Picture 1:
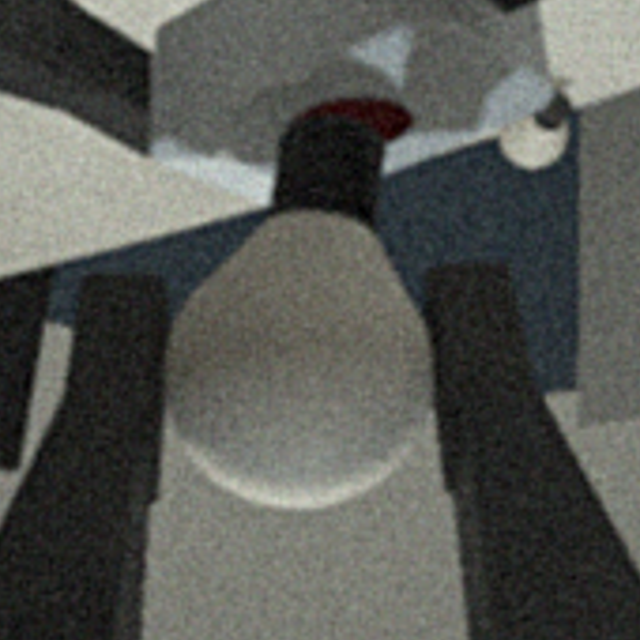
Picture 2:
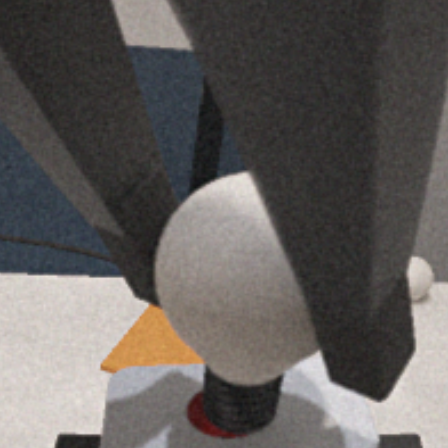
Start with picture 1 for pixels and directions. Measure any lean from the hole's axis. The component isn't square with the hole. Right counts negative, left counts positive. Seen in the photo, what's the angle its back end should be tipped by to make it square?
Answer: -9°
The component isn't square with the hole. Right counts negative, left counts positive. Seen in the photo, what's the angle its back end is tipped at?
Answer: 9°
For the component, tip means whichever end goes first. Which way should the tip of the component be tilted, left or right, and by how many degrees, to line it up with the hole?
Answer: Left, 9 degrees
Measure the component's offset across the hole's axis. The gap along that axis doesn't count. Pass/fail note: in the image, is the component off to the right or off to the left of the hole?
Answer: Off to the left
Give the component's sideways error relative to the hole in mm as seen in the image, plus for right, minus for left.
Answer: -2.3 mm
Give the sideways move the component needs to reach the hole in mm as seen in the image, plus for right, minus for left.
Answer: +2.3 mm
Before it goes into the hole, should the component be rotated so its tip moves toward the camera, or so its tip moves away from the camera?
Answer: It should be rotated so its tip moves toward the camera.
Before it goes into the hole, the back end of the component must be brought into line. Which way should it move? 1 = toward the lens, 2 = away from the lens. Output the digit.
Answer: 2
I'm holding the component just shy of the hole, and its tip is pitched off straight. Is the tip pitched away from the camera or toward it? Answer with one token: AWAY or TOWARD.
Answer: AWAY
